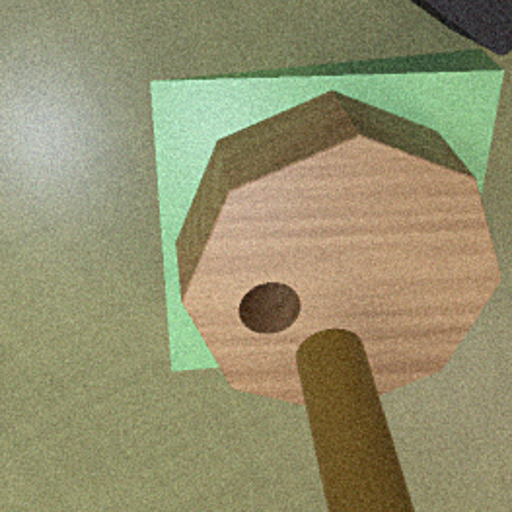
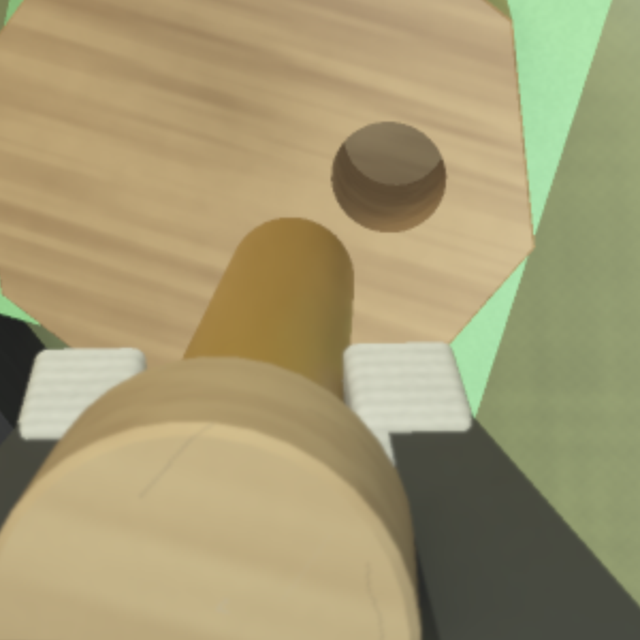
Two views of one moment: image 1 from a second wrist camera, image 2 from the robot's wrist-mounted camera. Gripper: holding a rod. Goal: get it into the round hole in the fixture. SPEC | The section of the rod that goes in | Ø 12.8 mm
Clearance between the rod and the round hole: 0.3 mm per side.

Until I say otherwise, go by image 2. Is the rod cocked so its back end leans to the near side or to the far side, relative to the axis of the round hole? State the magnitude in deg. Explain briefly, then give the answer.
If it were straight, the rod would be seen about 20° from end-on
It's seen about 12° from end-on
Its back end leans 20 - 12 = 8° to the near side, so its tip points to the far side
So: 8 degrees to the near side

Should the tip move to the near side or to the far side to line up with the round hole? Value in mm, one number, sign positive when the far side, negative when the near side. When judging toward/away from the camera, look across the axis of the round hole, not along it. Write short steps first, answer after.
Image 2: tip at (291, 279), round hole at (388, 177)
Image 1: tip at (329, 353), round hole at (269, 308)
Let g be the gap along the axis, d the offset away from image 2's camera, and s the offset to the right in image 2
s ≈ -7.6 mm
In image 2 it looks 11.7 mm out along the axis: 0.26 g + 0.96 d + 0.08 s = 11.7
In image 1 it looks 10.7 mm out along the axis: 0.58 g - 0.8 d - 0.14 s = 10.7
Solving: g = 25.0 mm, d = 6.1 mm
So: -6.1

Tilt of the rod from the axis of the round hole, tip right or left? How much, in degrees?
1 degree left

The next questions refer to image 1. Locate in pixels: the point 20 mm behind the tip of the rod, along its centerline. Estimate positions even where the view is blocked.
(352, 439)

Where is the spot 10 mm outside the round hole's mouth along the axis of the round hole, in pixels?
(277, 336)

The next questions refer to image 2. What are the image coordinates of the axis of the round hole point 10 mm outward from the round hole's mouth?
(384, 200)

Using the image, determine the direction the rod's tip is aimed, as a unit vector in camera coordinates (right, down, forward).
[0.08, -0.10, 0.99]

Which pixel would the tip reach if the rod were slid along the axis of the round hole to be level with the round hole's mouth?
(313, 211)

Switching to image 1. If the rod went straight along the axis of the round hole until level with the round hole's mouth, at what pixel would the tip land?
(305, 280)

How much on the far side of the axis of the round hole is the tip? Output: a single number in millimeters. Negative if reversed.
-4.3

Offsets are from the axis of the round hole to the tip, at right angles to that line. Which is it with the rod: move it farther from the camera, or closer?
Move it farther from the camera, 4.3 mm.
